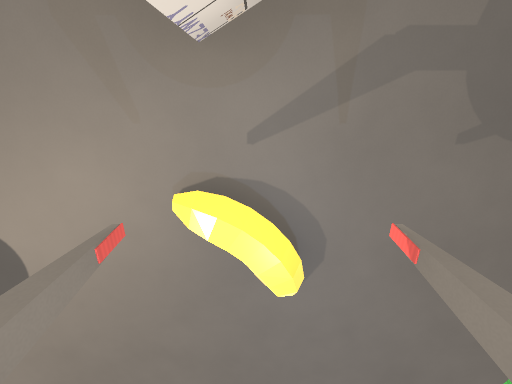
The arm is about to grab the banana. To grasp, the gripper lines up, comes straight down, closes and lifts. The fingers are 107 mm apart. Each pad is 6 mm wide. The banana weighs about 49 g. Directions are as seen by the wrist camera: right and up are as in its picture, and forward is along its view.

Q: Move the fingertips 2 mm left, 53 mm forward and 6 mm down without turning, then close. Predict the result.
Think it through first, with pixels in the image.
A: Open fingertips: (164, 226) and (341, 226)
Their height above the table: 10 mm
Way in: clear.
The fingers overlap it by 17 mm from their tips.
Width at the pads: 38 mm
Once gripped, the pads press on it about 15° from head-on.
Weight: about 49 g
Center of mass: (249, 243), 13 mm horizontally from the middle of where it's gripped
The pads can hold that.
Answer: It's held firmly, and lifts cleanly.

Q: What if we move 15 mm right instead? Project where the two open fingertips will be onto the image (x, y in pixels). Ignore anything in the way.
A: (162, 229) and (428, 229)

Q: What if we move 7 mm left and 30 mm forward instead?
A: (140, 220) and (347, 221)

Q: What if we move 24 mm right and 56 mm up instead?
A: (184, 90) and (450, 90)

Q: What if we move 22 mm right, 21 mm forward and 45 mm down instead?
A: (192, 315) and (413, 316)

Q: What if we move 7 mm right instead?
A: (141, 229) and (407, 229)

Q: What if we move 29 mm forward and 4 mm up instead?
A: (153, 214) and (360, 214)

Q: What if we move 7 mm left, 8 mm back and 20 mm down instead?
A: (95, 285) and (382, 285)

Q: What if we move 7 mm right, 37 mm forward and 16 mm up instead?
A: (171, 190) and (366, 190)
